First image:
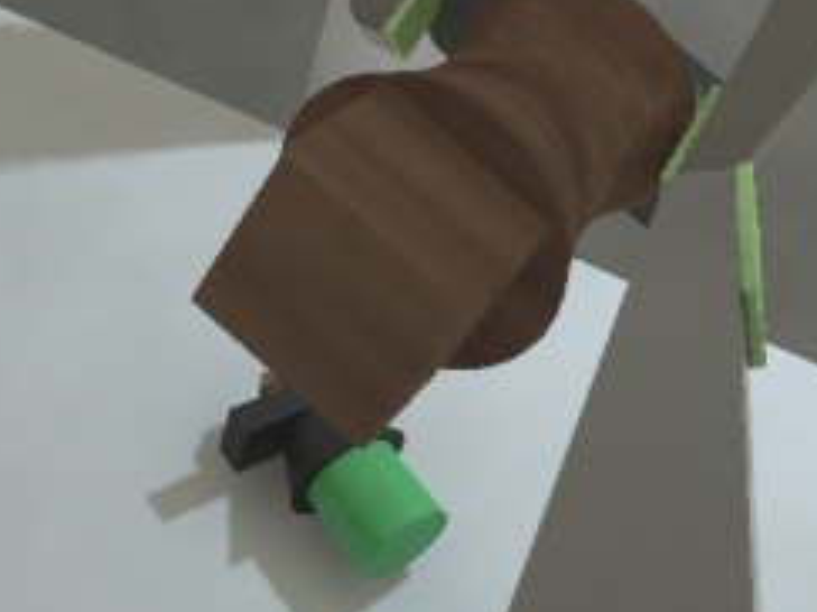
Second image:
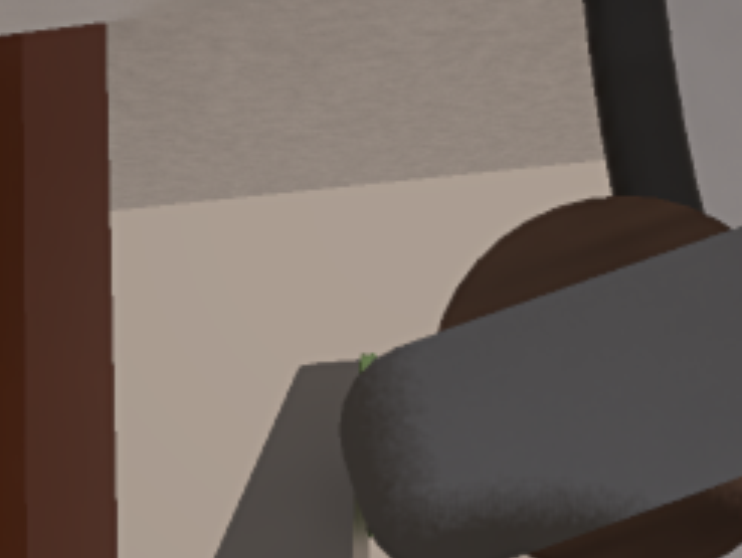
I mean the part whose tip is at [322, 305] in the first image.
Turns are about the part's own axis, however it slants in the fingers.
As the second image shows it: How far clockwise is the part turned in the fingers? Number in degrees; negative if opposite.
-15
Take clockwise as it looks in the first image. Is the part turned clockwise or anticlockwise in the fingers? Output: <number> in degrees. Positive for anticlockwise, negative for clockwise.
-15
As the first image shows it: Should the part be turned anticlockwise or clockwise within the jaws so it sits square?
Anticlockwise
